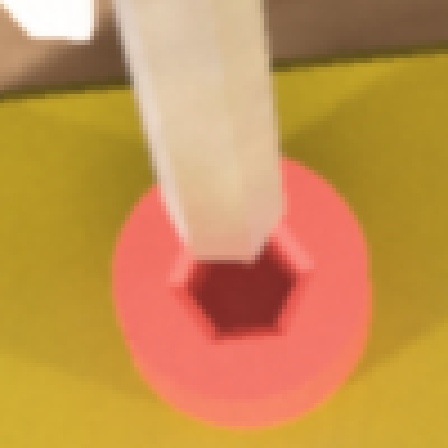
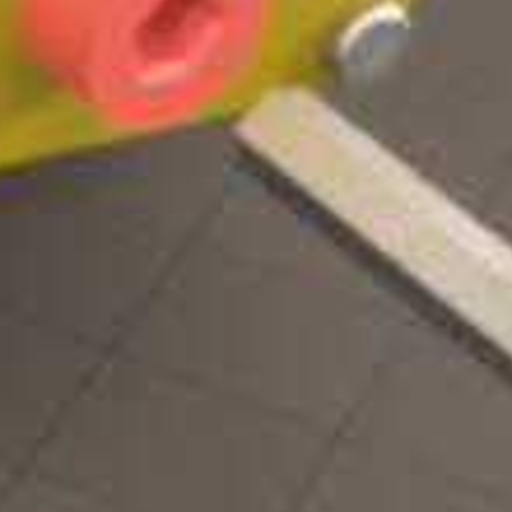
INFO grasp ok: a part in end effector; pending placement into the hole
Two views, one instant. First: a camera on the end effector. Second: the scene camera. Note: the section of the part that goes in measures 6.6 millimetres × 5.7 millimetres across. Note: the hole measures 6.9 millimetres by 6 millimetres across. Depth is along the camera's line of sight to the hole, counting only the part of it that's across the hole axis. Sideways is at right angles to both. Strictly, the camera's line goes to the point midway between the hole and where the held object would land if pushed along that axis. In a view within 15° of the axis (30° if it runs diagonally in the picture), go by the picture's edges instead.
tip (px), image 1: x=225, y=210
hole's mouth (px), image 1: x=241, y=275
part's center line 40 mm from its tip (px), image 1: x=188, y=9
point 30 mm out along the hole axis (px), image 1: x=216, y=136
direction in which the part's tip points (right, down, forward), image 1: [-0.01, 0.26, 0.97]
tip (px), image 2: x=268, y=125
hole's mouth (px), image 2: x=179, y=32
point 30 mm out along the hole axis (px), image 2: x=470, y=275
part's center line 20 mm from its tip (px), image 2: x=467, y=284
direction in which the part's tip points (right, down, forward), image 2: [-0.49, -0.57, 0.66]
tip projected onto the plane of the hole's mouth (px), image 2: x=178, y=49
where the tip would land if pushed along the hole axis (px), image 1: x=233, y=252
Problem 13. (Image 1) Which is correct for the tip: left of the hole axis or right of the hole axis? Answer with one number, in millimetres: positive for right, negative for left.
0
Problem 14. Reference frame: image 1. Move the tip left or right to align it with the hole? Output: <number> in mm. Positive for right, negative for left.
0
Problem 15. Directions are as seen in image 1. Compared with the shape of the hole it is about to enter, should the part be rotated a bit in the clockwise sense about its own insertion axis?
No
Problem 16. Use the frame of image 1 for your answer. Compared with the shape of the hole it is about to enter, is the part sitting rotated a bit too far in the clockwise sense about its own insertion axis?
Yes
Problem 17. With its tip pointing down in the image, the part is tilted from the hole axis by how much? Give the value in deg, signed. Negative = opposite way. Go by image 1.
-1
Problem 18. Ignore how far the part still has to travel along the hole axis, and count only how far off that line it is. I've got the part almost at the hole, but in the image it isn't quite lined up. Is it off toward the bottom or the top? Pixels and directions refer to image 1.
top
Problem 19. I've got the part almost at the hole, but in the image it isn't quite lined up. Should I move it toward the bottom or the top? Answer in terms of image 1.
bottom
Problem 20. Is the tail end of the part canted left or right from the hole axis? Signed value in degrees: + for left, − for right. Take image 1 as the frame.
0
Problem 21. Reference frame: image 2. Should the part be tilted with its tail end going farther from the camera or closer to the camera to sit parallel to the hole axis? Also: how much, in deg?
farther, 1 deg
